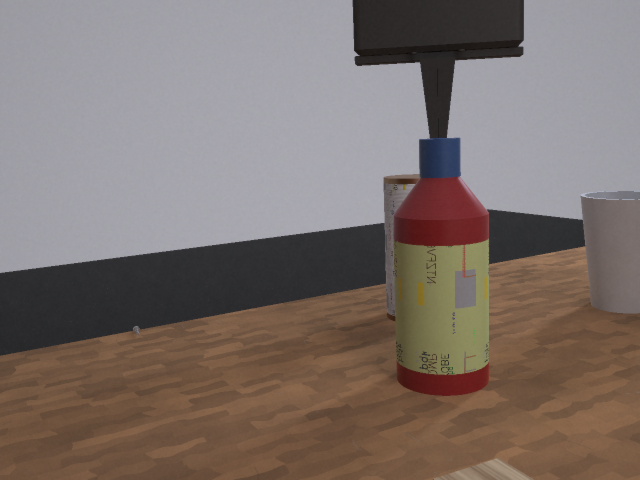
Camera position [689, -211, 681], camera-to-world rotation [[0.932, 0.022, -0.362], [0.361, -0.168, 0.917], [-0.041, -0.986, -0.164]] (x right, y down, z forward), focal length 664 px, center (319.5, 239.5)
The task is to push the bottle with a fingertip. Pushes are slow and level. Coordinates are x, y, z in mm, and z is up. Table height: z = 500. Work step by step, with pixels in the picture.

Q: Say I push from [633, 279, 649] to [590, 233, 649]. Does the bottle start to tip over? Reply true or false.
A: Center of mass: [441, 283]
Path: [496, 166] to [423, 171]
The push is 149 mm up, and the edge of the base is 32 mm past the center of mass.
Tipping takes table friction over about 0.2, and most tables have more.
Answer: true
